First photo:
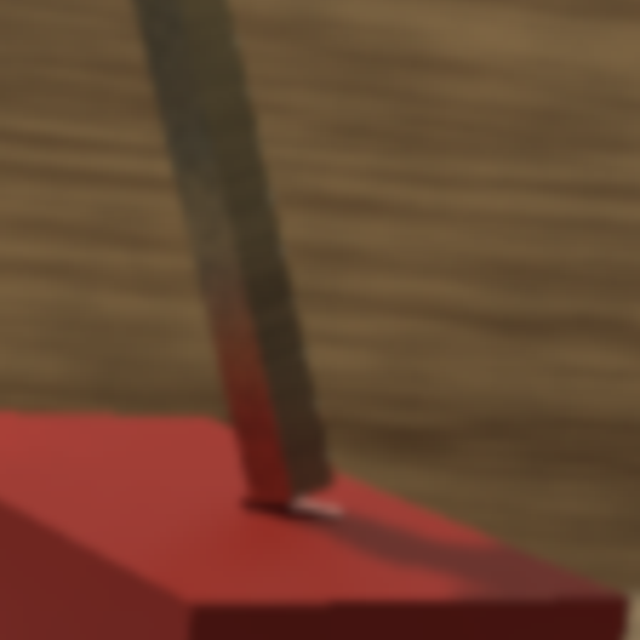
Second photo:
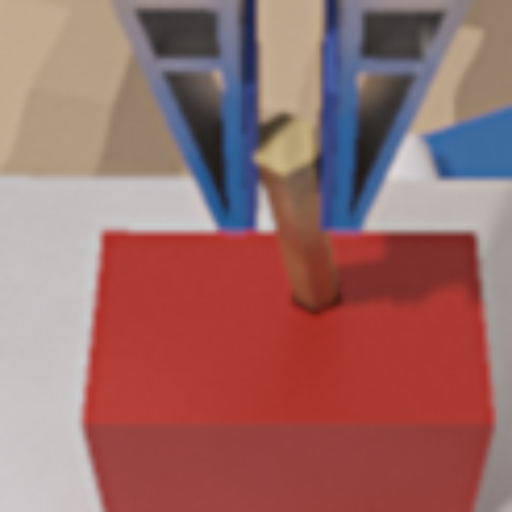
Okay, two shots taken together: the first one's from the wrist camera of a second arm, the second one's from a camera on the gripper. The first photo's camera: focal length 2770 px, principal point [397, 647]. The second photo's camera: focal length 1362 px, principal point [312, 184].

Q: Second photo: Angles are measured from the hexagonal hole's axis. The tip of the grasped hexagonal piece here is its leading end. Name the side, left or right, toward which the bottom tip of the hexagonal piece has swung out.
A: right

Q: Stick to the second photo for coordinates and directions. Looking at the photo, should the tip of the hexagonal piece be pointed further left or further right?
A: It should be pointed further left.

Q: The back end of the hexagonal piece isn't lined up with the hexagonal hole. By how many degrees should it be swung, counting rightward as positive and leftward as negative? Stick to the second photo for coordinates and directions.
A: +3°

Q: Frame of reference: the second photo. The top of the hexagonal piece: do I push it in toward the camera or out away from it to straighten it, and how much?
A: Out away from the camera, 20 degrees

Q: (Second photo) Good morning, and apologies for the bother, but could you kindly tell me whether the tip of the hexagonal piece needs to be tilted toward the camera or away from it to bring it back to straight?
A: Toward
